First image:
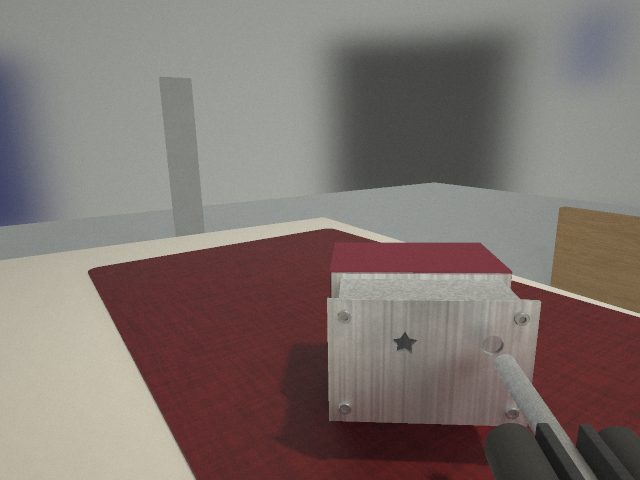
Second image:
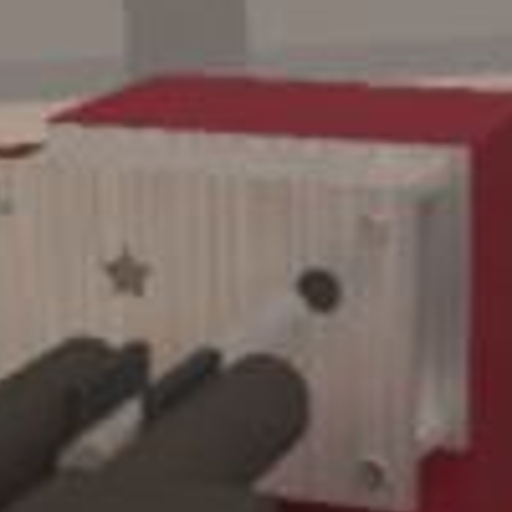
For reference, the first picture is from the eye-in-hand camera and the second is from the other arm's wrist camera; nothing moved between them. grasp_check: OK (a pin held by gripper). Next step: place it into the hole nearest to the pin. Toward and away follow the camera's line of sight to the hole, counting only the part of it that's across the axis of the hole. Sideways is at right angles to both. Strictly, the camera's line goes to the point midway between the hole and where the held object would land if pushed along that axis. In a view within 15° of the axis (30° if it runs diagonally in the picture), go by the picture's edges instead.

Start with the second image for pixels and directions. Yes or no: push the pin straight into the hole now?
Yes. It's lined up and straight, so slide it straight in.

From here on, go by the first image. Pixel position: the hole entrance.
(492, 345)

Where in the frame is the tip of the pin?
(504, 363)

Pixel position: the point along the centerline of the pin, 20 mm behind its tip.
(531, 405)

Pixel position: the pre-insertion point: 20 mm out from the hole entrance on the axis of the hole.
(515, 380)

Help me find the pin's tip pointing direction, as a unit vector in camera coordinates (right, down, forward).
[0.07, -0.25, 0.97]

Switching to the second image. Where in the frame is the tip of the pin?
(287, 314)

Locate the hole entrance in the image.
(317, 292)

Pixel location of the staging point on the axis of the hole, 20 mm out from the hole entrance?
(262, 334)

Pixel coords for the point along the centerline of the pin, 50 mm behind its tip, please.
(122, 441)

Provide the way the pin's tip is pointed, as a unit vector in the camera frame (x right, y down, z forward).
[0.38, -0.23, 0.90]

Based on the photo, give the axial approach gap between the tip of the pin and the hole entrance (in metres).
0.0112 m

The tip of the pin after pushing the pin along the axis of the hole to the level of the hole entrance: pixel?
(317, 291)

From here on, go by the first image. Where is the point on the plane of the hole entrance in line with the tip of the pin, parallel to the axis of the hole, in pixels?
(492, 345)
